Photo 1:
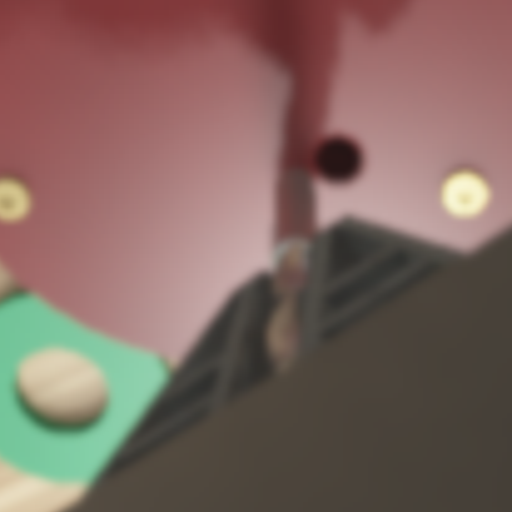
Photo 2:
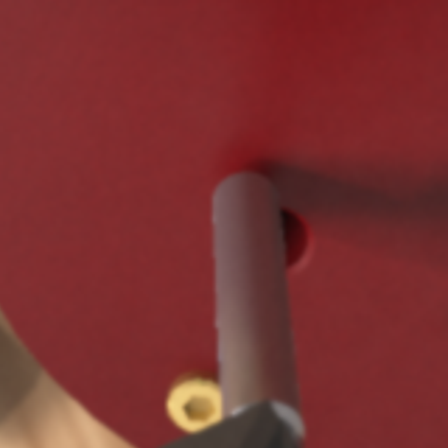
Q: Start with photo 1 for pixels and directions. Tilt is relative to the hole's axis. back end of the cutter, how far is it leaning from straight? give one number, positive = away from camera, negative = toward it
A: -4°
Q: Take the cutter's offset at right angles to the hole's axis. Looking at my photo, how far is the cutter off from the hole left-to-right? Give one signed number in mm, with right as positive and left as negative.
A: -4.7 mm
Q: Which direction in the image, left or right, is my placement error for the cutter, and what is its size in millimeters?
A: Left, 4.7 mm
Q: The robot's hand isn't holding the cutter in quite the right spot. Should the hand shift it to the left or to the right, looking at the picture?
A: It should shift it to the right.
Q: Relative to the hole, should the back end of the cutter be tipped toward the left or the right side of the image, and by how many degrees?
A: Toward the left side, 3 degrees
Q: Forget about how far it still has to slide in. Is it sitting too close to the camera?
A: No
